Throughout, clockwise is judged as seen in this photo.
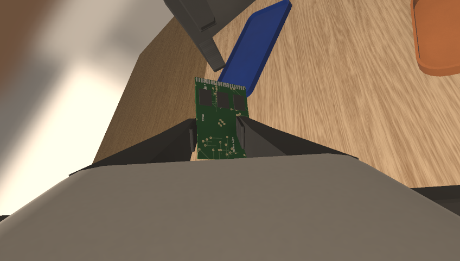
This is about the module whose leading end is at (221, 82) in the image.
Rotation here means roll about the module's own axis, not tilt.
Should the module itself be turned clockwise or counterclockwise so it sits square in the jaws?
counterclockwise
